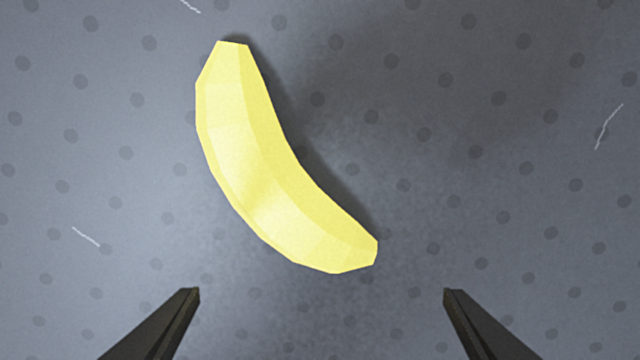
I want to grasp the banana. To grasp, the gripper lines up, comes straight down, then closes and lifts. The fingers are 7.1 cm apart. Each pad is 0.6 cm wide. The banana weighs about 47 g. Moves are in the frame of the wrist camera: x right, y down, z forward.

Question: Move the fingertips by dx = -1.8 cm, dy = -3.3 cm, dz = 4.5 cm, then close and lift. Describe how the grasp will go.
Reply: It's held firmly, and lifts cleanly.

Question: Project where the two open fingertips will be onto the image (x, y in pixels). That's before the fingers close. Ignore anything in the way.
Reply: [185, 182] and [365, 183]
